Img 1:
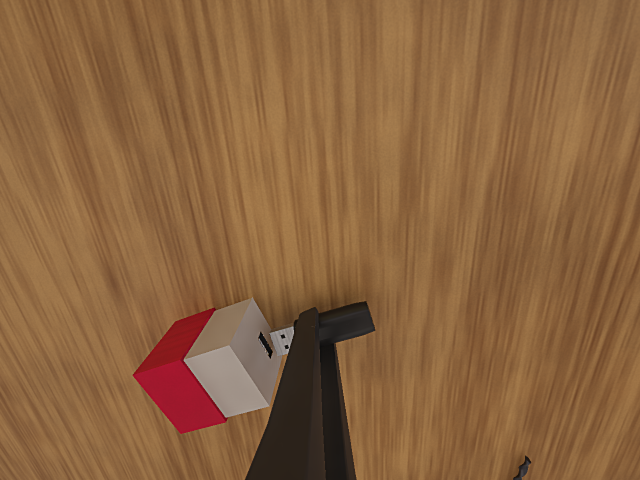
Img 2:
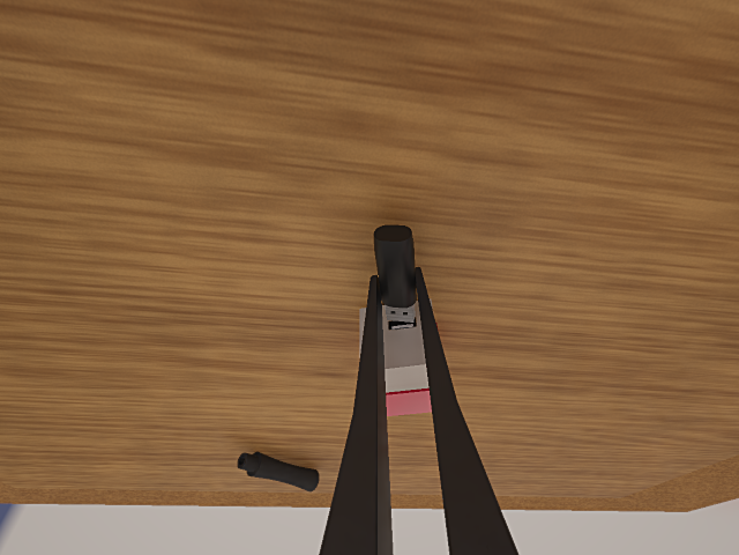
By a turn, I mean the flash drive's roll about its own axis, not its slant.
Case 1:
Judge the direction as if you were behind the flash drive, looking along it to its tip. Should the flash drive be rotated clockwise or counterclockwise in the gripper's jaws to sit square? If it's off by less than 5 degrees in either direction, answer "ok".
counterclockwise
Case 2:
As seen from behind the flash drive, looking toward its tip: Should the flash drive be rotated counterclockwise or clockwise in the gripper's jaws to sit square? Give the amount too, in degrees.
counterclockwise, 13 degrees
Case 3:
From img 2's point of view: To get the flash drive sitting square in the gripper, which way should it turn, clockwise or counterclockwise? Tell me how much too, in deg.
counterclockwise, 13 degrees
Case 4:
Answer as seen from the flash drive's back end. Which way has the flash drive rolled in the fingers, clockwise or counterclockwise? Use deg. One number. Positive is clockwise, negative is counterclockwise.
13
